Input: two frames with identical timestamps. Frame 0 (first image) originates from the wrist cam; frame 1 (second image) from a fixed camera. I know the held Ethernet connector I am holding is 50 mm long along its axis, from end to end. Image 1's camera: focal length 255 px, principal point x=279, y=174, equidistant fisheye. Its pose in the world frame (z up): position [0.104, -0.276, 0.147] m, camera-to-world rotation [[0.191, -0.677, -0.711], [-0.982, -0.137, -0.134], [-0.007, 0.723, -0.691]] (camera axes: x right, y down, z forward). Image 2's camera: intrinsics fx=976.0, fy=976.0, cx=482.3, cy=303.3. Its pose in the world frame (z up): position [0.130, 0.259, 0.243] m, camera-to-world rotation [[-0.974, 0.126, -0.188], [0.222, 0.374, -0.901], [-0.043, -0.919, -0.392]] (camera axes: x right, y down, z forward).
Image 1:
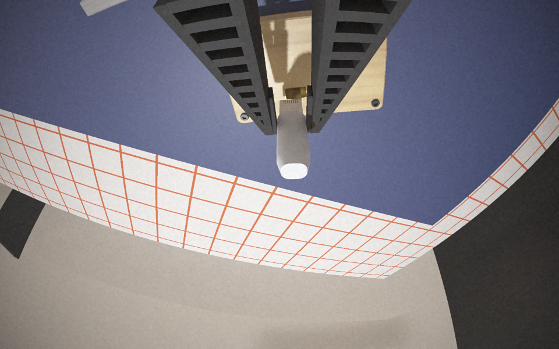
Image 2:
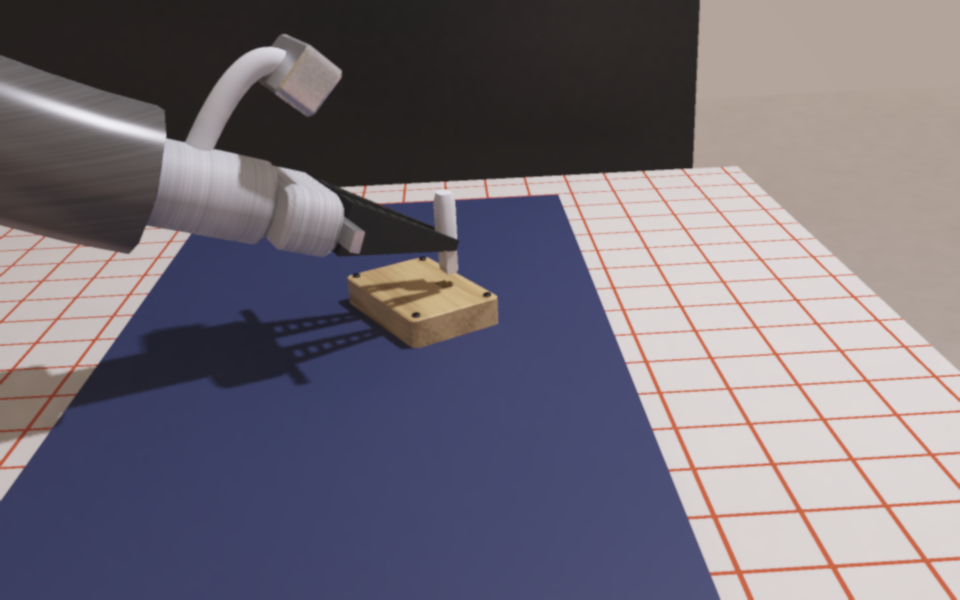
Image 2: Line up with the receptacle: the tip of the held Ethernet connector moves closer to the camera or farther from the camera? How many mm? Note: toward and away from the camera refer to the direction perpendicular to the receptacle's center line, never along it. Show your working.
Image 2: tip at x=448, y=271, receptacle at x=444, y=284
Image 1: tip at x=290, y=104, receptacle at x=296, y=93
Let g be the gap along the axis, d the offset away from image 2's camera, and s the offset to the right in image 2
s ≈ 3.1 mm
In image 2 it looks 8.0 mm out along the axis: 0.93 g + 0.37 d = 8.0
In image 1 it looks -3.5 mm across the axis (right is positive): 0.89 d - 0.46 s = -3.5
Solving: g = 9.5 mm, d = -2.3 mm
Final answer: Farther, 2.3 mm

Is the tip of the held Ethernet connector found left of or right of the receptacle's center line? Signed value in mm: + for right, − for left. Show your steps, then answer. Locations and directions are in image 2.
Tip at x=448, y=271, receptacle at x=444, y=284
Gap along the axis ≈ 9.5 mm
Pushed straight in, it lands at x=449, y=285
Its miss has a component of 5.1 px right
Scale that way ≈ 1.61 px/mm
Offset = 5.1 / 1.61 = 3.2 mm
Final answer: 3.2
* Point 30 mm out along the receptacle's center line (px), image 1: x=298, y=123
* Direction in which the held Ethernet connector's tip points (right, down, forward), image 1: [0.01, -0.72, 0.69]
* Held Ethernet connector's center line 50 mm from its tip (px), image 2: x=443, y=192
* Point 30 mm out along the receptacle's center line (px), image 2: x=441, y=238
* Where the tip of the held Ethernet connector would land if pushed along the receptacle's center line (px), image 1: x=290, y=96
